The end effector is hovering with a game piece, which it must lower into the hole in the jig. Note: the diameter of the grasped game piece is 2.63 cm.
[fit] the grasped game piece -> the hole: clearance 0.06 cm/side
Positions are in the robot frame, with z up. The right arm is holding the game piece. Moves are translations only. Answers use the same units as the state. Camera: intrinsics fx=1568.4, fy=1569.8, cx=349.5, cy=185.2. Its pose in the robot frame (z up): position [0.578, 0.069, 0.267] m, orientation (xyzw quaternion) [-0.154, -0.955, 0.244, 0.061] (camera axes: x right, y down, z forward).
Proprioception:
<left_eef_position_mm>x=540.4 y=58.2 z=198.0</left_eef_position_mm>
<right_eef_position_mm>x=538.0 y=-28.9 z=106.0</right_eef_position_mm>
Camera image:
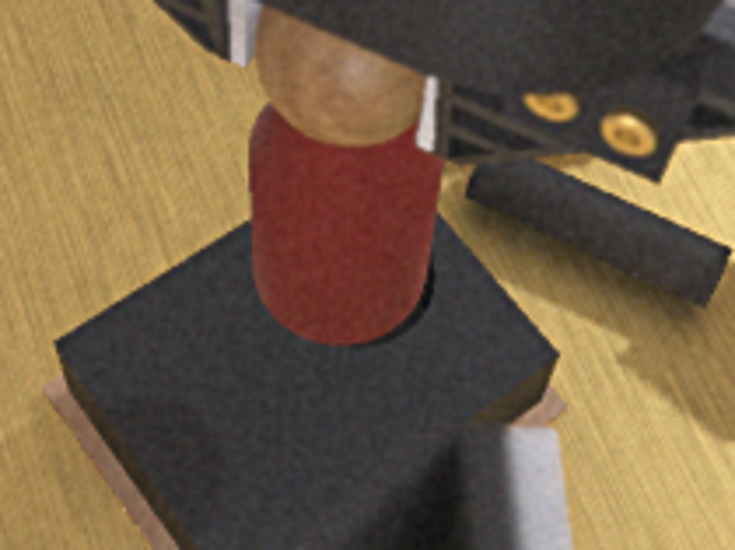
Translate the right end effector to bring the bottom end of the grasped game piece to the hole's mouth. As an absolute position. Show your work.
Now at x=538.0 y=-28.9 z=106.0
Move by x=-7.4 y=-10.4 z=-27.9
x: 538.0 - 7.4 = 530.6
y: -28.9 - 10.4 = -39.3
z: 106.0 - 27.9 = 78.1
Answer: x=530.6 y=-39.3 z=78.1
